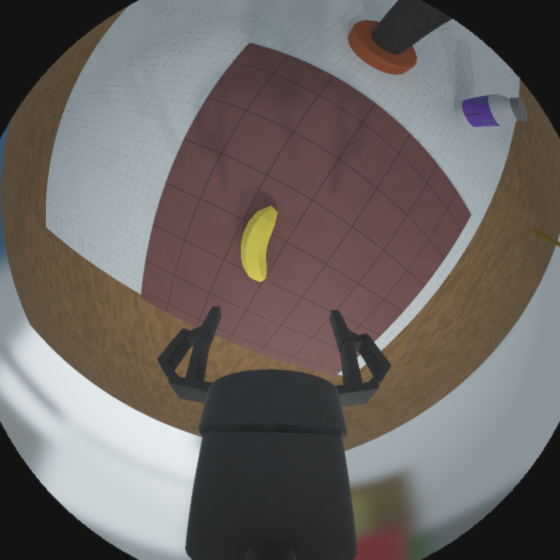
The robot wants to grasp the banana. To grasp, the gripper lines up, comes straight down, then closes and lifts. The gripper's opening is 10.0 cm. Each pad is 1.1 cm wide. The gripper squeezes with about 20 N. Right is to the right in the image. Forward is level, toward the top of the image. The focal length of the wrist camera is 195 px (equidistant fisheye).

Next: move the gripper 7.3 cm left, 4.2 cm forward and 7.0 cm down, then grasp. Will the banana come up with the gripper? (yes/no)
no

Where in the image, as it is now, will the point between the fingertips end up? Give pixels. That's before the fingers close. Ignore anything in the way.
(212, 245)
